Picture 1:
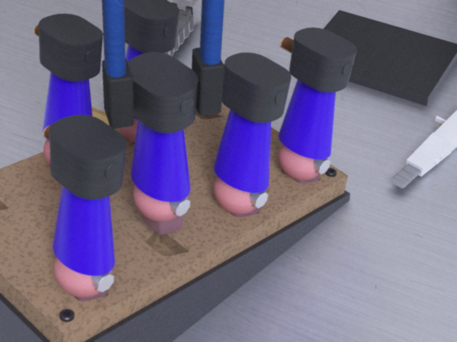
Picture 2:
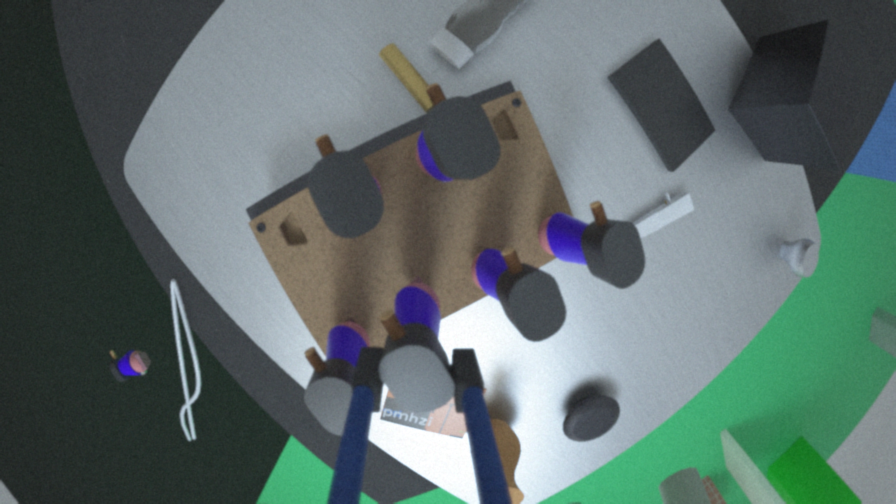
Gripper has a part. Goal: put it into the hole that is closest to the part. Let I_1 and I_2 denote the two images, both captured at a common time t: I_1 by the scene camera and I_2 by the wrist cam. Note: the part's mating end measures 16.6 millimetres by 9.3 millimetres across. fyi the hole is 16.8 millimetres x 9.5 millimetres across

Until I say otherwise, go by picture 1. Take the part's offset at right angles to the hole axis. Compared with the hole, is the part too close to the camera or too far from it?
Too far
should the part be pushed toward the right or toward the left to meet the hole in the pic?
toward the right
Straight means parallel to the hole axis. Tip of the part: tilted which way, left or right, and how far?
4° to the right
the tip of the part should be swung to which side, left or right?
left
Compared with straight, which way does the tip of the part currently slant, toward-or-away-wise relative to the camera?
Away from the camera
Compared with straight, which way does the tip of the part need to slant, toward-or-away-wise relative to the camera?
Toward the camera
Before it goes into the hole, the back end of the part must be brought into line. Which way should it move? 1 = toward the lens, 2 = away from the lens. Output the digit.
2
